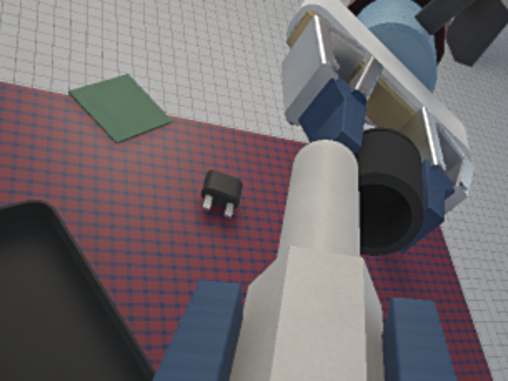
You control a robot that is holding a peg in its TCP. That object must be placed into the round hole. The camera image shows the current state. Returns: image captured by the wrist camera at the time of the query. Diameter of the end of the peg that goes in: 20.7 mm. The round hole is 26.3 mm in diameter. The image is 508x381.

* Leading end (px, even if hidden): [325, 168]
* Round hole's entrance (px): [373, 217]
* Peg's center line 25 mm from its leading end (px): [322, 213]
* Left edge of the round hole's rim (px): [336, 212]
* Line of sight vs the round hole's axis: 34 degrees
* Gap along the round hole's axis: 3.0 mm
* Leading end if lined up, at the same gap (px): [373, 222]
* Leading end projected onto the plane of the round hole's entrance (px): [326, 164]

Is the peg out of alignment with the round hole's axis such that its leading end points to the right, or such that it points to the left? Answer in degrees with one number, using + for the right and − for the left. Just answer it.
-5

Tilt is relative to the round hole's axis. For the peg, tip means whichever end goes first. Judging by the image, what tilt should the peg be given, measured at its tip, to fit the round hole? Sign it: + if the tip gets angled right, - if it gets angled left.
5°

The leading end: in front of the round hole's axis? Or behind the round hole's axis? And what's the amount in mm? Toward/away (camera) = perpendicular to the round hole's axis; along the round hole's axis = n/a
17.3 mm in front

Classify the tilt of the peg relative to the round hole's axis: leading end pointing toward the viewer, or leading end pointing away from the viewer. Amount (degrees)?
0 degrees

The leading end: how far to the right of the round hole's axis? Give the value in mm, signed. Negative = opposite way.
-18.5
